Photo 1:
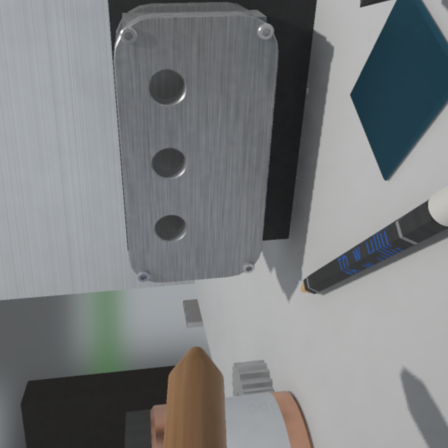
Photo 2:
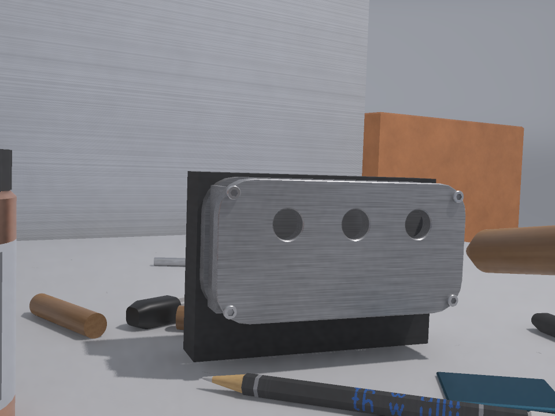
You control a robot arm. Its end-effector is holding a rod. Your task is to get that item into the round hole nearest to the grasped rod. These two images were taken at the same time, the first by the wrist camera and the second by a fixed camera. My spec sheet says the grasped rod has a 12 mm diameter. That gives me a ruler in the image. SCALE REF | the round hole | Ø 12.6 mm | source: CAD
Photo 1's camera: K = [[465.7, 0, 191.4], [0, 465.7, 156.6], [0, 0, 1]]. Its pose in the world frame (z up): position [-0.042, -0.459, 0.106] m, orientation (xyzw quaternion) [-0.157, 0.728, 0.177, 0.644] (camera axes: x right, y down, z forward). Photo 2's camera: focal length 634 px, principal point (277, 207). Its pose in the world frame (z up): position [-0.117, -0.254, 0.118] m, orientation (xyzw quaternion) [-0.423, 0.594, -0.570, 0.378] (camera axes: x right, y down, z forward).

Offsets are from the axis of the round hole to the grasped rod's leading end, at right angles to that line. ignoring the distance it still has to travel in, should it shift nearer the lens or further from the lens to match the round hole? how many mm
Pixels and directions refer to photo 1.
nearer the lens, 5.8 mm
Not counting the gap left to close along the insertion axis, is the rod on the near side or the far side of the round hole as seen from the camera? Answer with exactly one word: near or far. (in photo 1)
far
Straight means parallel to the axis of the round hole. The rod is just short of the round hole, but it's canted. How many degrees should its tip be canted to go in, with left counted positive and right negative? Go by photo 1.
+8°
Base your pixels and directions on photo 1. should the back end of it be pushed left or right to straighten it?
right
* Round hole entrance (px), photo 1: (169, 164)
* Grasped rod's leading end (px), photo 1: (196, 352)
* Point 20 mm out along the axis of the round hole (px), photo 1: (173, 191)
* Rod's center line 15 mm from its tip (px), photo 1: (195, 415)
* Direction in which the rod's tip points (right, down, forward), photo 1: [0.02, -0.47, 0.88]
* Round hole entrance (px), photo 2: (356, 224)
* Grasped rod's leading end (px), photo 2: (471, 251)
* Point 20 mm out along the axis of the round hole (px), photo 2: (381, 229)
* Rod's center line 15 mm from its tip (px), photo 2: (507, 250)
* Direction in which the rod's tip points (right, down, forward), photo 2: [-0.35, 0.07, 0.93]
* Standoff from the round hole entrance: 8.08 cm
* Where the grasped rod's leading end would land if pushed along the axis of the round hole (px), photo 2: (343, 224)
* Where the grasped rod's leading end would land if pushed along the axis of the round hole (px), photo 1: (169, 177)
